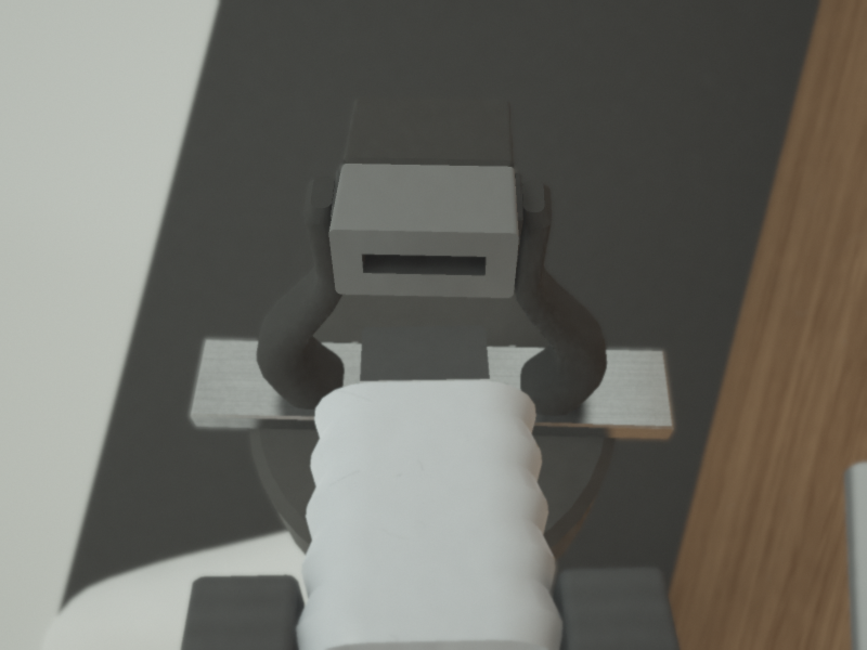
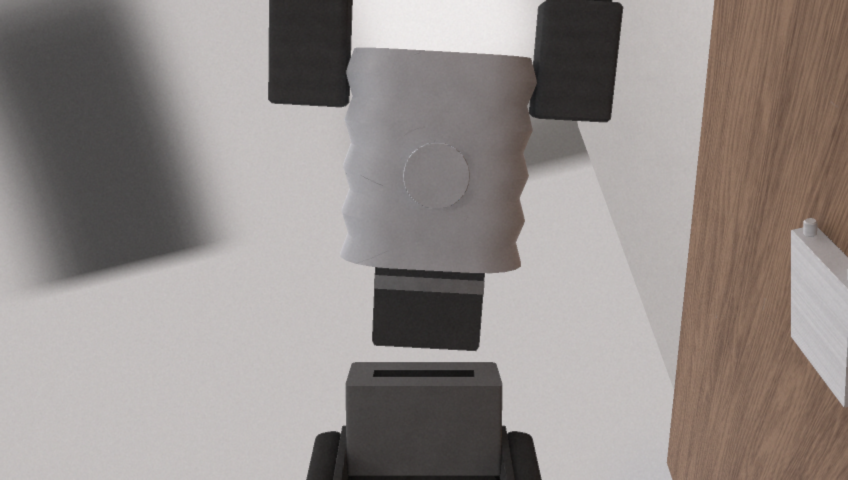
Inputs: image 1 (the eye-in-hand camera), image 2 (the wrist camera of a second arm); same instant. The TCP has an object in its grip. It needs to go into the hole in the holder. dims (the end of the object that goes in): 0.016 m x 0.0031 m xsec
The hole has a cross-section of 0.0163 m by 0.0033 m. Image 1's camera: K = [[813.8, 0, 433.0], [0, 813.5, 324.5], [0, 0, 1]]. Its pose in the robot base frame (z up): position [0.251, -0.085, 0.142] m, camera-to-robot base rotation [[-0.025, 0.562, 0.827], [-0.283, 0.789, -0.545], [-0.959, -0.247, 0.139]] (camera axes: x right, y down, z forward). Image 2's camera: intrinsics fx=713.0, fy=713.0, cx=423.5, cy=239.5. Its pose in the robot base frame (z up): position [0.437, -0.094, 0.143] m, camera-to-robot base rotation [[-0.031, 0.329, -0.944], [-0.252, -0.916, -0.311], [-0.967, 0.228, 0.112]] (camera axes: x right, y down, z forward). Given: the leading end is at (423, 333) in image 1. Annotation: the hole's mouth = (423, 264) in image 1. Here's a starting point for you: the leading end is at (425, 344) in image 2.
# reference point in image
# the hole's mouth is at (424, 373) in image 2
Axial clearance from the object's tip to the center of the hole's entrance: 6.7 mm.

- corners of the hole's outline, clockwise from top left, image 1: (361, 254), (486, 256), (485, 275), (363, 273)
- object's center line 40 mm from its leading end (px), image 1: (430, 639)
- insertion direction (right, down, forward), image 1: [0.03, -0.71, 0.70]
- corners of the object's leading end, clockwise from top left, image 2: (375, 338), (475, 344), (476, 351), (374, 345)
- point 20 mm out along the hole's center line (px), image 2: (424, 251)
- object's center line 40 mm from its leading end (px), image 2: (441, 73)
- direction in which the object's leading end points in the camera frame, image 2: [-0.06, 0.98, 0.21]
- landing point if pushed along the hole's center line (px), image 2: (425, 387)
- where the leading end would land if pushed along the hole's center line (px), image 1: (425, 298)

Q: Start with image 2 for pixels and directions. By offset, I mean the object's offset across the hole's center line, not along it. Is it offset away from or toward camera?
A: Toward

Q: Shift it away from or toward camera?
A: Away

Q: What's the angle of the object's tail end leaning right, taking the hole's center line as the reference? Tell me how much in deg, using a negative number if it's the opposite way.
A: 3

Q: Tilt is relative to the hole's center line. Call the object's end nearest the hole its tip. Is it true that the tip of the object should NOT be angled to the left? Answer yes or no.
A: yes

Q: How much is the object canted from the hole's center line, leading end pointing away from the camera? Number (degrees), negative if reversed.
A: 3
